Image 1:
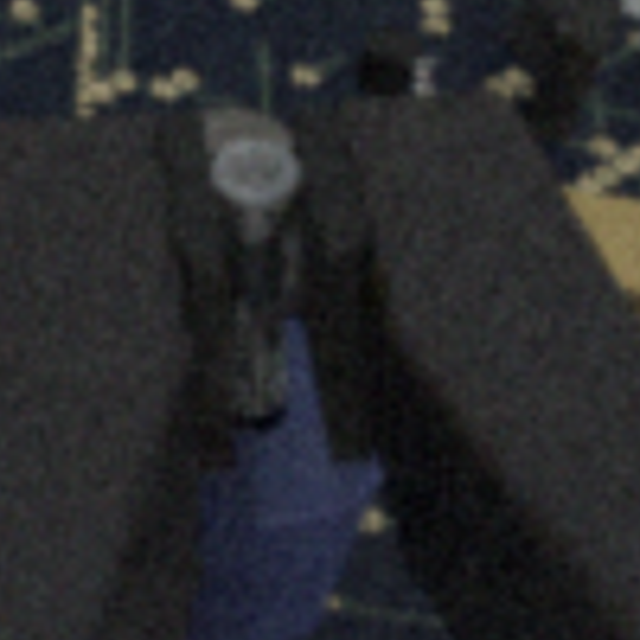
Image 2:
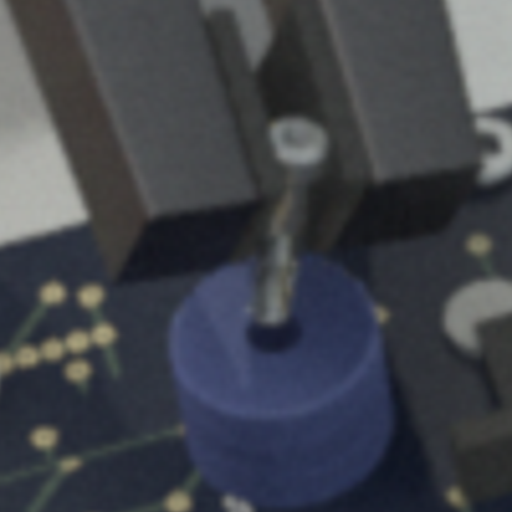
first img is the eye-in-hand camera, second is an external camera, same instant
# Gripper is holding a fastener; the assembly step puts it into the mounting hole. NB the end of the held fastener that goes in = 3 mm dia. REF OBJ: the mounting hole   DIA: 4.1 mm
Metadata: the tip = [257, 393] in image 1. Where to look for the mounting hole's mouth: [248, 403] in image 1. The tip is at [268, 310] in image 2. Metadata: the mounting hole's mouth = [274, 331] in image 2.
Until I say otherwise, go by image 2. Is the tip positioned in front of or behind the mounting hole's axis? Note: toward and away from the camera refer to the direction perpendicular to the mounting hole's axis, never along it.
behind

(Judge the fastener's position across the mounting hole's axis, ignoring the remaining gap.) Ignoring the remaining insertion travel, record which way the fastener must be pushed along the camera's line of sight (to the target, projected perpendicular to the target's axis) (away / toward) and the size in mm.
Toward, 0.7 mm

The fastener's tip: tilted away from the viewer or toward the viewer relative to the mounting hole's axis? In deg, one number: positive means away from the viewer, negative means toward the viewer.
-8

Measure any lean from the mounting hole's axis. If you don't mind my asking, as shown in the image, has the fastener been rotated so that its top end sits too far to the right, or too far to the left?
Its top end sits 14° too far to the right.

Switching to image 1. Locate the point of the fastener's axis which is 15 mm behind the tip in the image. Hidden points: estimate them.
[255, 193]

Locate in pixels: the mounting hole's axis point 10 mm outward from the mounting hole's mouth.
[298, 266]

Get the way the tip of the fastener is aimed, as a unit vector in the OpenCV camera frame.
[0.06, 0.75, 0.66]

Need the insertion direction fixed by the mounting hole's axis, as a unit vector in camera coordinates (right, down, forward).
[-0.20, 0.79, 0.58]

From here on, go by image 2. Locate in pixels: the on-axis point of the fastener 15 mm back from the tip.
[294, 155]

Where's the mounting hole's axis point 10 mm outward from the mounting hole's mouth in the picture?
[259, 245]

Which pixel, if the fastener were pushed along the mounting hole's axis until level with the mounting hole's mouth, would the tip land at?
[270, 324]

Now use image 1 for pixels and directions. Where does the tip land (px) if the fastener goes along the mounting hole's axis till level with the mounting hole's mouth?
[249, 414]

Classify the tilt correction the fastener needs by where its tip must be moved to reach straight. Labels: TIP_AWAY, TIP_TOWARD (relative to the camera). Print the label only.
TIP_TOWARD

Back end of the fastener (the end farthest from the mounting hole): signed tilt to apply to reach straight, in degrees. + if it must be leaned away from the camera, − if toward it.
9°
